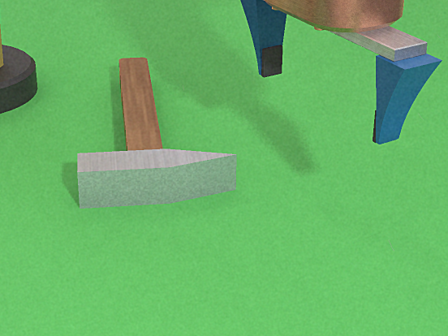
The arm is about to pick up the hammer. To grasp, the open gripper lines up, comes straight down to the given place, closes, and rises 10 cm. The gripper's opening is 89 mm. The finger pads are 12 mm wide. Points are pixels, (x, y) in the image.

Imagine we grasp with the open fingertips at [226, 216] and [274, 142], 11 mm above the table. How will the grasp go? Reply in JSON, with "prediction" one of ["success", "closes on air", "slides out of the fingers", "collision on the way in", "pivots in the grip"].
{"prediction": "closes on air"}
